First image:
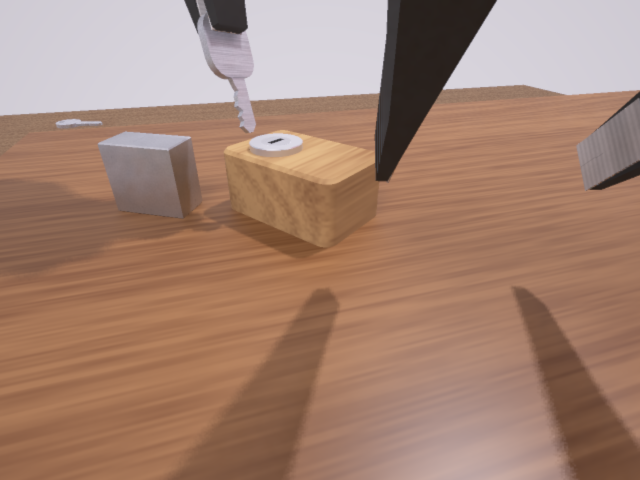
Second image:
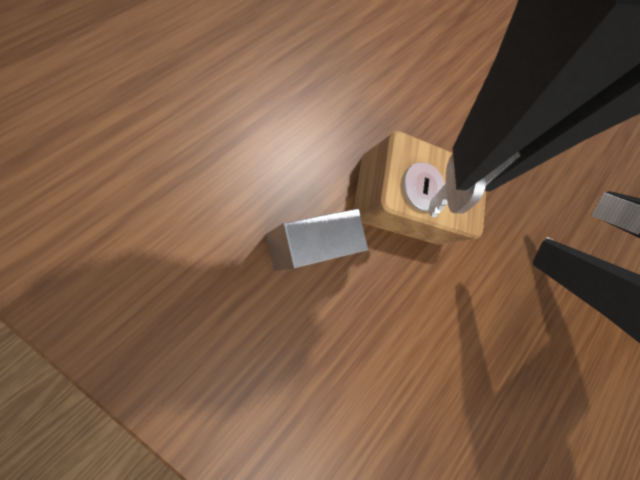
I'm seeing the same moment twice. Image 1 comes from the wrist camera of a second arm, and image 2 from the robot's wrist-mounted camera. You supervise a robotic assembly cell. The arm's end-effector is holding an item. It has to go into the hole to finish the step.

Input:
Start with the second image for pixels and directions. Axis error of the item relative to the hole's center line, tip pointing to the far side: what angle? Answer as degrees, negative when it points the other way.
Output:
15
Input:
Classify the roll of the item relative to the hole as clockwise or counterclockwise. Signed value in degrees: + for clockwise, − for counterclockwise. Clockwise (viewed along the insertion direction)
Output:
-7
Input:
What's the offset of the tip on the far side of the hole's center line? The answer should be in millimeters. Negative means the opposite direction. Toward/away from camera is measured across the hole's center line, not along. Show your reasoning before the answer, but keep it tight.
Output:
The second image: tip at (431, 211), hole at (426, 186)
The first image: tip at (249, 132), hole at (276, 141)
Let g be the gap along the axis, d the offset away from the second image's camera, and s the offset downward in the second image
s ≈ 12.8 mm
In the second image it looks -2.1 mm out along the axis: 0.67 g + 0.74 d - 0.04 s = -2.1
In the first image it looks 3.9 mm out along the axis: 0.96 g - 0.07 d - 0.29 s = 3.9
Solving: g = 7.3 mm, d = -8.7 mm
Answer: -8.7
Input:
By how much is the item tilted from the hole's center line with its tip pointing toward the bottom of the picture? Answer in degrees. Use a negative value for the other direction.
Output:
16
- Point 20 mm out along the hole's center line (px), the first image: (273, 97)
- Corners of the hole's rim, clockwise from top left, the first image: (266, 142), (280, 138), (284, 139), (271, 144)
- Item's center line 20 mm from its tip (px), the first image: (237, 85)
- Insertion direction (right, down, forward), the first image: [0.00, 0.85, 0.53]
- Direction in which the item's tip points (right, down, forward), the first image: [0.21, 0.95, 0.24]
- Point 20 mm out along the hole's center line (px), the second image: (454, 174)
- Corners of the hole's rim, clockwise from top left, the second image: (424, 176), (429, 178), (427, 195), (422, 193)
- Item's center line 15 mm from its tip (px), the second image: (443, 198)
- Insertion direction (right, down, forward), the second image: [-0.37, 0.12, 0.92]
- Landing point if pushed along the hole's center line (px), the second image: (421, 214)
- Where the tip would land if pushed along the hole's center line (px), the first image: (251, 148)
